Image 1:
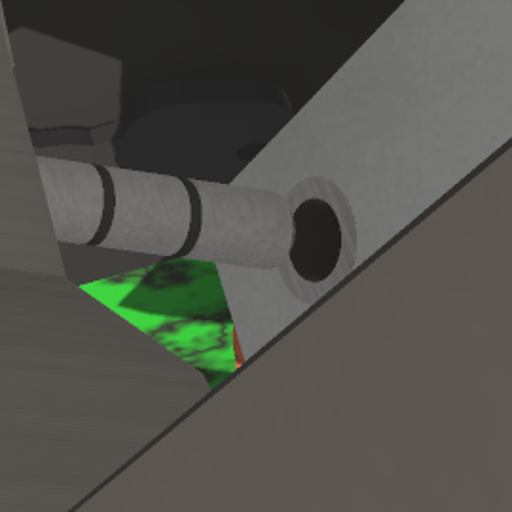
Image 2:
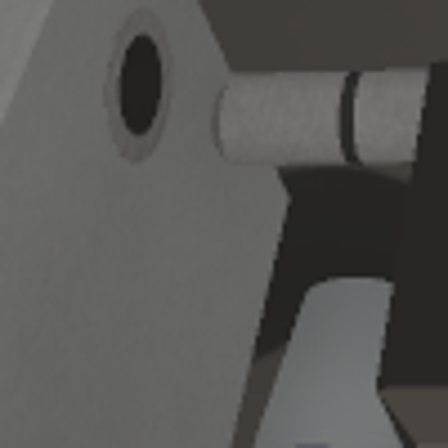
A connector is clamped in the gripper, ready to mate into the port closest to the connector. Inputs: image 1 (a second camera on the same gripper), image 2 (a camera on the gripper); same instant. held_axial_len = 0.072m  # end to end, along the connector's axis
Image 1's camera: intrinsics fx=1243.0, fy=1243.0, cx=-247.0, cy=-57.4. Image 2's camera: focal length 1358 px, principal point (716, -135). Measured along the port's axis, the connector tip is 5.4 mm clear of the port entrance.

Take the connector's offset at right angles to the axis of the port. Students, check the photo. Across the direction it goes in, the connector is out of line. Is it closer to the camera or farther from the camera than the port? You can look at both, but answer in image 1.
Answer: Closer
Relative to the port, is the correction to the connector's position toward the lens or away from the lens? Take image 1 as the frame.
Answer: Away from the lens
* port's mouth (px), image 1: (313, 239)
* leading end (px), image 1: (278, 231)
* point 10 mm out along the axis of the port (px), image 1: (209, 224)
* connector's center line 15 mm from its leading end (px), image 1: (112, 207)
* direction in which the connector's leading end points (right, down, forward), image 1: [0.97, 0.17, 0.19]
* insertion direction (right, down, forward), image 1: [0.97, 0.17, 0.19]
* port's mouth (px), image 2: (140, 84)
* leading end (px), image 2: (223, 119)
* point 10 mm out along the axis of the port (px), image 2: (284, 81)
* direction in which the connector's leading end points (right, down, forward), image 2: [-1.00, 0.02, 0.01]
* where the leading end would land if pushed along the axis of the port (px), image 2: (146, 121)
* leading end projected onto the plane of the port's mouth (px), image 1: (335, 239)
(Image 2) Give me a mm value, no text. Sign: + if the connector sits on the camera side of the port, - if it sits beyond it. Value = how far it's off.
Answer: -1
